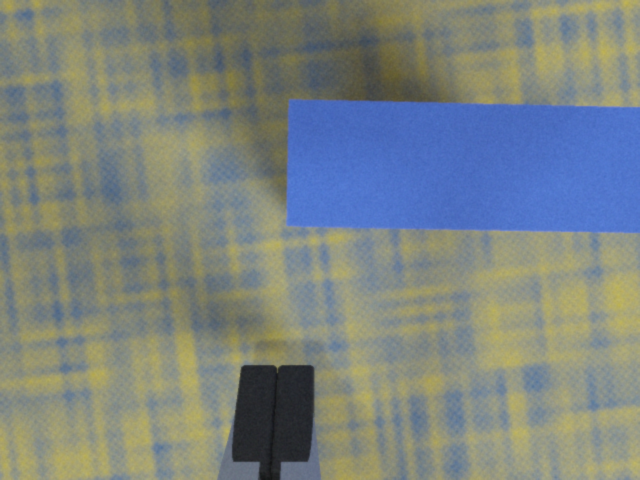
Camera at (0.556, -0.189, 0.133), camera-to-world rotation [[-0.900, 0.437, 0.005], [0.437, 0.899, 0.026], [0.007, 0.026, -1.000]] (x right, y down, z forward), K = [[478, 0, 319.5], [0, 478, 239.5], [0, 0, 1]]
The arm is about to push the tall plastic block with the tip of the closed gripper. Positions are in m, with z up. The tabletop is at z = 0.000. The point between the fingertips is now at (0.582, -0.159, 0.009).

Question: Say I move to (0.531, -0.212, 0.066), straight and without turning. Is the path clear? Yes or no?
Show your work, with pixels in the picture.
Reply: Path of the gripper's tip: (278, 373) to (403, 3)
Height above the table: 0.009 m to 0.066 m
After 0.048 m, a finger hits the tall plastic block at (366, 225).
Answer: No
